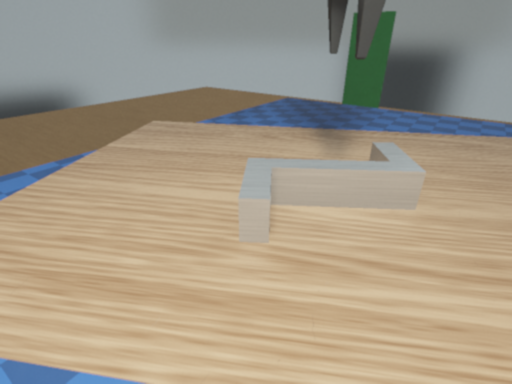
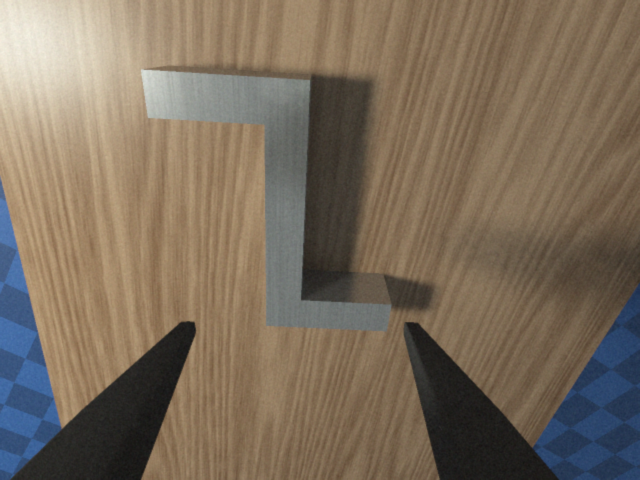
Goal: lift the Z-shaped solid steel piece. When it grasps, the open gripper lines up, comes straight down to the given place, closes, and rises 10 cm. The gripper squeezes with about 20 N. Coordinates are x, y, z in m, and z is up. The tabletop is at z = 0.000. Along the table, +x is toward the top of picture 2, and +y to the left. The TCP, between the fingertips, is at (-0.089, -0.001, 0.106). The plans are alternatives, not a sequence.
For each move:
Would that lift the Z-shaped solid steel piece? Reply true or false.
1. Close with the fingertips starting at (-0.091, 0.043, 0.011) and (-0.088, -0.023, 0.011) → true
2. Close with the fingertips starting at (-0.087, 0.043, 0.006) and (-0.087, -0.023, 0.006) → true
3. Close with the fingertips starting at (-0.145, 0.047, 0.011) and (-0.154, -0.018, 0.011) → false
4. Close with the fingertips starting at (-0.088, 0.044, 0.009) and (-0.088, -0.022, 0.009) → true
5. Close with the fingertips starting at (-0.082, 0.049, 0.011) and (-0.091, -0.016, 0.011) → true
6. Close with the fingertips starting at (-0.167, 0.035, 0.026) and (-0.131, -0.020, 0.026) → false
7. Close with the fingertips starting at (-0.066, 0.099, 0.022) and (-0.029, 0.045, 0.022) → false
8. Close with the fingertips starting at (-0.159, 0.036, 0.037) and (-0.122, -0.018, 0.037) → false
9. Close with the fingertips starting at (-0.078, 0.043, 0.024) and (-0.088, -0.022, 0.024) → true
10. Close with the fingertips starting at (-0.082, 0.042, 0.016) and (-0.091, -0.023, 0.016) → true
